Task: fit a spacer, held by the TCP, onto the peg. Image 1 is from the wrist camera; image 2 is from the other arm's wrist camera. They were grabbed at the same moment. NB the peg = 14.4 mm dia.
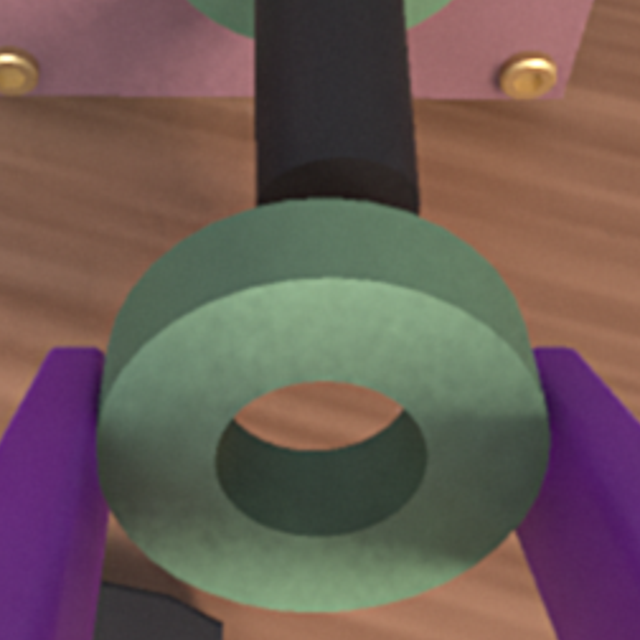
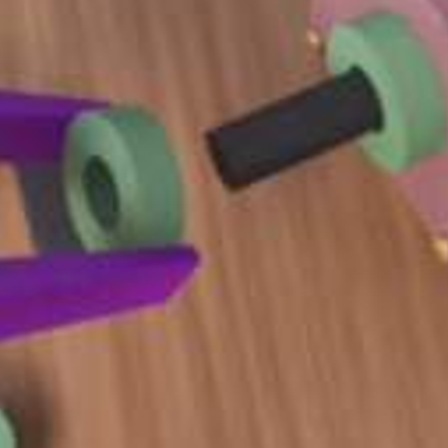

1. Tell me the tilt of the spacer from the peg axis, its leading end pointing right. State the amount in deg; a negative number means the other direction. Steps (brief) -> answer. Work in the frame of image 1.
Leading end at (316, 376)
10 mm back along its center line: (320, 460)
If it were straight, that would be at (319, 487)
The difference has a component of 2.3 px right
At about 13.05 px/mm, that's 2.3 / 13.05 = 0.2 mm
Its tail end leans asin(0.2 / 10) = 1° that way, so its leading end points left
=> -1

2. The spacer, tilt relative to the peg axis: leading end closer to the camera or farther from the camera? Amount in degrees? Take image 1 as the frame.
19° farther
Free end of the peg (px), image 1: (337, 211)
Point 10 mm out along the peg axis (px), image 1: (341, 306)
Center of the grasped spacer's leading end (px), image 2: (143, 183)
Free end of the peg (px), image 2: (220, 162)
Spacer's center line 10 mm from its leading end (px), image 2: (102, 192)
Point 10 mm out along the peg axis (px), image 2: (178, 180)
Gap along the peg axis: 17.0 mm
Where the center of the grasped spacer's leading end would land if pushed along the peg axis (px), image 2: (215, 153)
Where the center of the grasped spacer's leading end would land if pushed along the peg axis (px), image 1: (310, 210)
